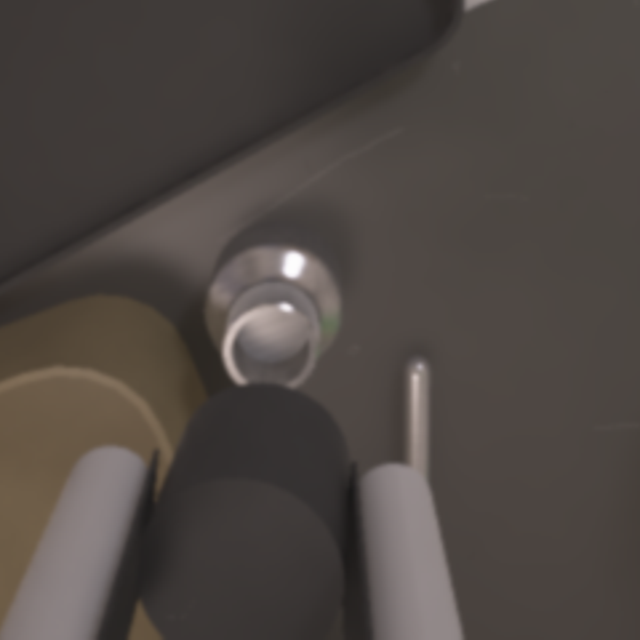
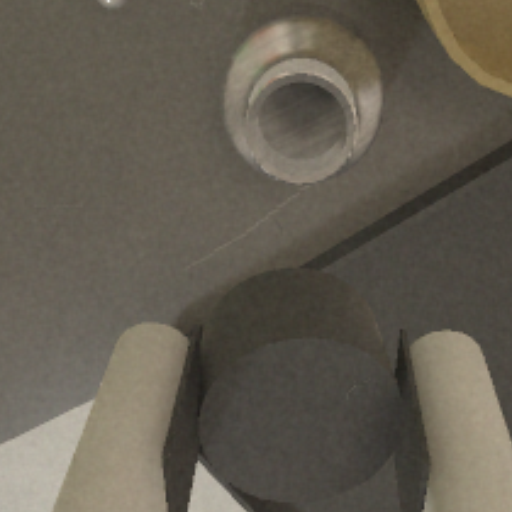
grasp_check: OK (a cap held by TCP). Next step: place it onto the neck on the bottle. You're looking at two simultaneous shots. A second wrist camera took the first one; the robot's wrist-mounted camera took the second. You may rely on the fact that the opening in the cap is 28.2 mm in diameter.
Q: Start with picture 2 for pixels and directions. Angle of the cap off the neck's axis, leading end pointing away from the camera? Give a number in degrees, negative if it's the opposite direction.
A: 1

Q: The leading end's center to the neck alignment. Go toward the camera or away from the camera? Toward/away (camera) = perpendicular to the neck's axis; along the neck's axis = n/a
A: toward

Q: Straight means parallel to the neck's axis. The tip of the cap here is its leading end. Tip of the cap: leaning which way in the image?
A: Left

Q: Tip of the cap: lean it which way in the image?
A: Right
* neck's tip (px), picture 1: [270, 350]
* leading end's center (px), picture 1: [264, 463]
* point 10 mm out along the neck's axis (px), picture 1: [268, 373]
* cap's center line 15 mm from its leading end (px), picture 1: [248, 533]
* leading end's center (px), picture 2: [290, 347]
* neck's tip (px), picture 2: [301, 130]
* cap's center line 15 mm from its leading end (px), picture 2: [297, 397]
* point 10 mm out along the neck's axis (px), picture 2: [300, 144]
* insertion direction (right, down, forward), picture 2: [0.02, -0.58, 0.82]
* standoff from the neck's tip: 65.1 mm
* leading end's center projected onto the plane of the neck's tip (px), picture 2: [296, 206]
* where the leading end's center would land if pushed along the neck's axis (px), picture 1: [279, 286]
